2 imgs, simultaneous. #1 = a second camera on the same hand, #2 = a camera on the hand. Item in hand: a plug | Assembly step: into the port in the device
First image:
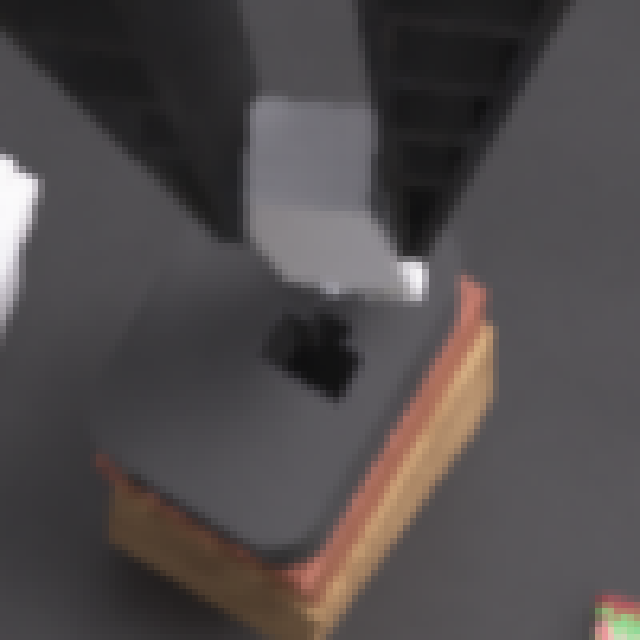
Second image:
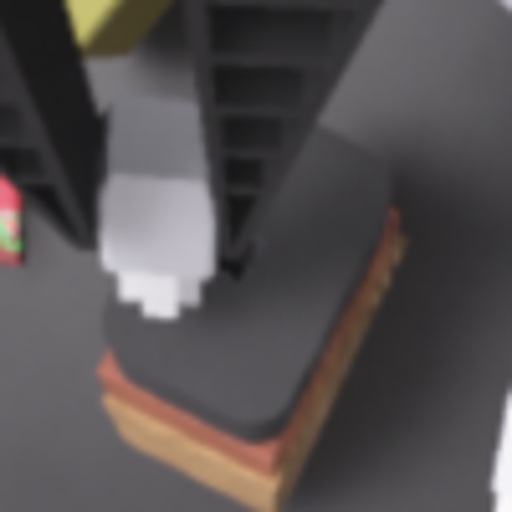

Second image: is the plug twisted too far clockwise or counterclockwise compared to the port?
counterclockwise

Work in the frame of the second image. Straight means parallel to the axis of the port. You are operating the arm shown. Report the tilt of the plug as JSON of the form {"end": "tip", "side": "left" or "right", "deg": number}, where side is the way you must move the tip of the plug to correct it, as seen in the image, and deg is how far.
{"end": "tip", "side": "right", "deg": 6}

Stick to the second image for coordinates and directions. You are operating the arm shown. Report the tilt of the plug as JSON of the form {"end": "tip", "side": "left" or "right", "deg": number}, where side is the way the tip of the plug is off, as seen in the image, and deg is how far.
{"end": "tip", "side": "left", "deg": 6}

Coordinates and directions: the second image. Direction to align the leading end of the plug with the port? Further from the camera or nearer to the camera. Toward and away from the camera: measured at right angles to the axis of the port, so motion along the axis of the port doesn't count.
further

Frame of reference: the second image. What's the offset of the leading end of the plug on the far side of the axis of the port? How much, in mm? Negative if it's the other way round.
-6.9

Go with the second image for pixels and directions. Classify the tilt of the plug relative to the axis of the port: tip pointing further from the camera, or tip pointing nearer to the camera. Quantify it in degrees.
nearer, 4°

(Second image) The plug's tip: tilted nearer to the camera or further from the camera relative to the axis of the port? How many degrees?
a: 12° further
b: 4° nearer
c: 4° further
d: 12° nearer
b
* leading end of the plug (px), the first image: (374, 268)
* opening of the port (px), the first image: (311, 356)
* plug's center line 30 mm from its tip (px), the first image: (328, 188)
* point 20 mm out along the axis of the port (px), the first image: (293, 304)
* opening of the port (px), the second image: (216, 244)
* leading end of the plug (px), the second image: (160, 280)
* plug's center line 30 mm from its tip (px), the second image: (160, 180)
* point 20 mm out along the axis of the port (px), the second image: (209, 191)
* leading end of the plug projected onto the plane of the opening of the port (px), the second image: (165, 299)
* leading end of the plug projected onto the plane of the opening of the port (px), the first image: (378, 292)

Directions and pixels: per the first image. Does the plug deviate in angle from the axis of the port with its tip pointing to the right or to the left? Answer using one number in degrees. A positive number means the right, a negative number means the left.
6
